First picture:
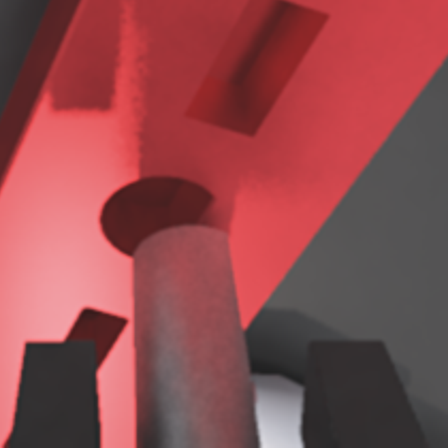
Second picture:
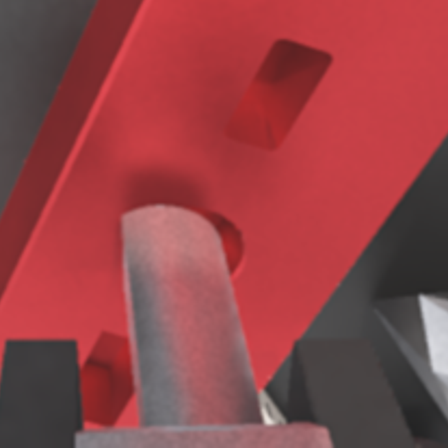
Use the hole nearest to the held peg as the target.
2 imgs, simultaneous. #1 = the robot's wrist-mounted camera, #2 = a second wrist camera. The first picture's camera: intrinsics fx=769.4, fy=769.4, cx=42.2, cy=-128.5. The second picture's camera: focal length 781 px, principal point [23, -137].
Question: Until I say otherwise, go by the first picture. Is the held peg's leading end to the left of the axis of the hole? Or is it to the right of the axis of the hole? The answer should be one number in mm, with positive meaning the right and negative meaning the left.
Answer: 3

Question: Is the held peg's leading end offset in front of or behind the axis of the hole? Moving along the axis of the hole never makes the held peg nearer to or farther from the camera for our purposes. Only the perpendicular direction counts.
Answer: Behind

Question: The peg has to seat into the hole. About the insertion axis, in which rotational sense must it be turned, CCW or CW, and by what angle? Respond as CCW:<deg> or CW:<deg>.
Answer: CW:23

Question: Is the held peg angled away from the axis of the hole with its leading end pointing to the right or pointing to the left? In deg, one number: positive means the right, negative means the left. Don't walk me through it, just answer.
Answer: 1
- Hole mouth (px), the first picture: [161, 221]
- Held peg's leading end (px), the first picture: [191, 265]
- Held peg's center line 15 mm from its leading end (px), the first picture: [204, 390]
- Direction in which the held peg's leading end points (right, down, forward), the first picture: [0.08, -0.43, 0.90]
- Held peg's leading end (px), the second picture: [158, 248]
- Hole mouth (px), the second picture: [183, 253]
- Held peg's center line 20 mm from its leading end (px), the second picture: [185, 423]
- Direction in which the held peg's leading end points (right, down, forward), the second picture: [0.02, -0.40, 0.92]
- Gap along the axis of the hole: 3 mm
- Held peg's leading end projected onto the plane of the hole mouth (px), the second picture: [155, 229]
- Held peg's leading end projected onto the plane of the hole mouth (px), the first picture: [189, 244]

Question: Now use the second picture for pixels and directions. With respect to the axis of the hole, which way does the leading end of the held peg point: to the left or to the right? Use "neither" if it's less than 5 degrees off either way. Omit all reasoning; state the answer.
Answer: neither
